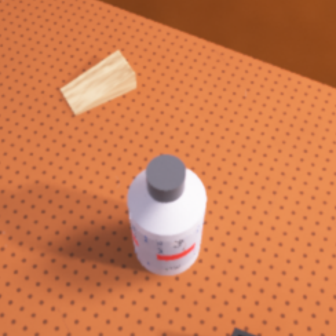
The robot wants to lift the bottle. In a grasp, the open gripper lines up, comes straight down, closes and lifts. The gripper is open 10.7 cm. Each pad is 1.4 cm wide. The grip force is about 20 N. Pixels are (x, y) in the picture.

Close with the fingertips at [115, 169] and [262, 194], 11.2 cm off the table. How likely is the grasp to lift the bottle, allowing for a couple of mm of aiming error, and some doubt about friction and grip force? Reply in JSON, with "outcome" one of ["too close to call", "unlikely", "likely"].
{"outcome": "too close to call"}
